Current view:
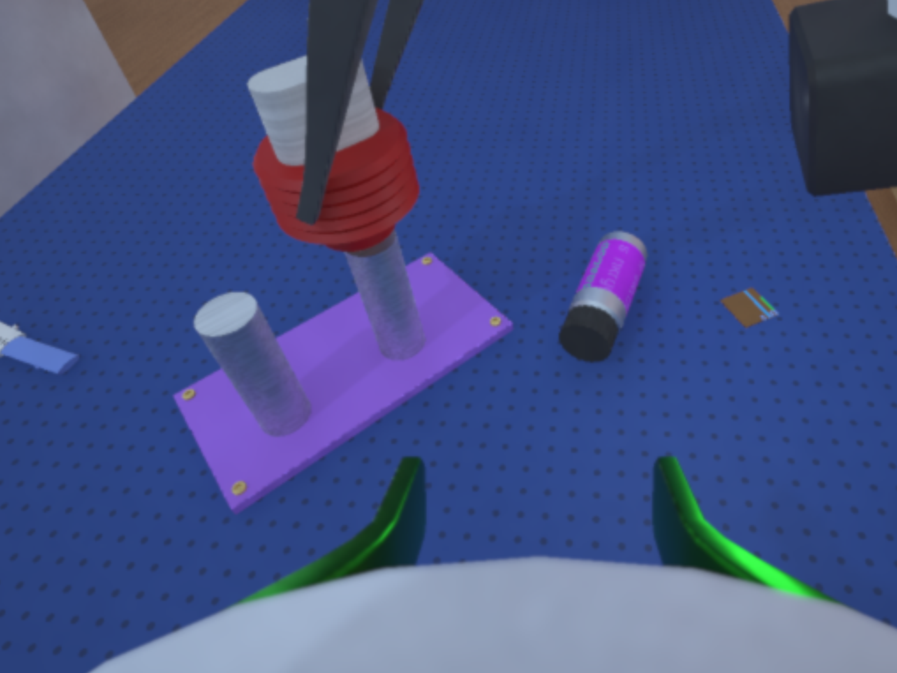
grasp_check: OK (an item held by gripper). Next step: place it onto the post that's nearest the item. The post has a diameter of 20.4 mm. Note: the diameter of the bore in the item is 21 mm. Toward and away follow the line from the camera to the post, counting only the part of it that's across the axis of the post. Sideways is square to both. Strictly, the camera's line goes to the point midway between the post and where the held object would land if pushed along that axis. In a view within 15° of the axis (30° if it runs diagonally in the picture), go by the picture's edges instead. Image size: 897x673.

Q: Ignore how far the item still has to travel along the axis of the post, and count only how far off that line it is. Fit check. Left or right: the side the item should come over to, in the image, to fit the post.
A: Right
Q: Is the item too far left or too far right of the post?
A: left
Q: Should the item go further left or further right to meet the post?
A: right
